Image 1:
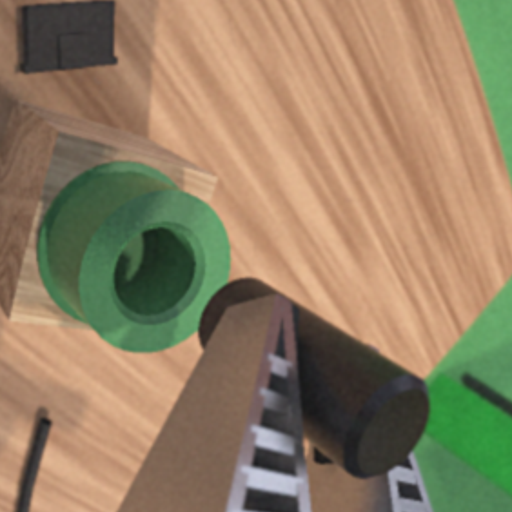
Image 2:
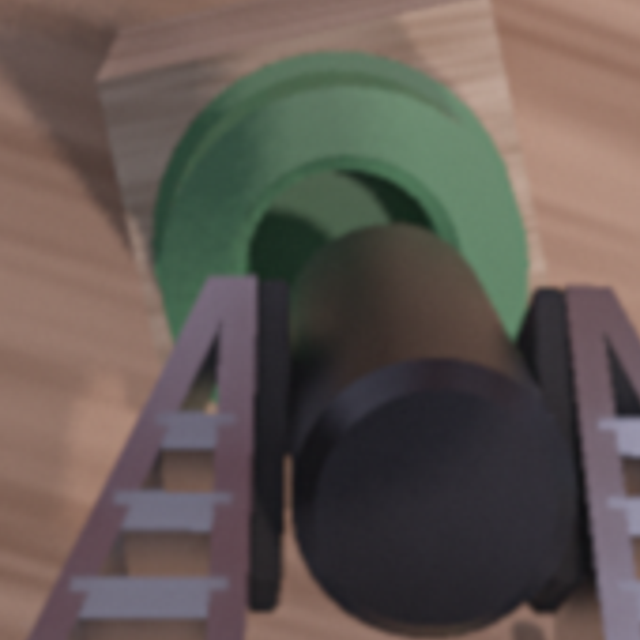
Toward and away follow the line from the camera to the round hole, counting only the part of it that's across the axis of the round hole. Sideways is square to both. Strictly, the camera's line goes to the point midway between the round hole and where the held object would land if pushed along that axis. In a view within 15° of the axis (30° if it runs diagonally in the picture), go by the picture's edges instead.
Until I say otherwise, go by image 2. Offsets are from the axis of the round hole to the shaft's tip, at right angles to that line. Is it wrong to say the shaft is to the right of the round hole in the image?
No

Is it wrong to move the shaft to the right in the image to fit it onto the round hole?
Yes

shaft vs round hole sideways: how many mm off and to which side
2 mm, right

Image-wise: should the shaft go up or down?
Down

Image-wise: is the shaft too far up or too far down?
Too far up

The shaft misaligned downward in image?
No

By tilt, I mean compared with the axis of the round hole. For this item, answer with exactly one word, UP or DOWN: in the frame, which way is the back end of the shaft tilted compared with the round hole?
DOWN

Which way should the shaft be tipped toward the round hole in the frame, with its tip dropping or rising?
dropping

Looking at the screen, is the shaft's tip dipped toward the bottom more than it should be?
No
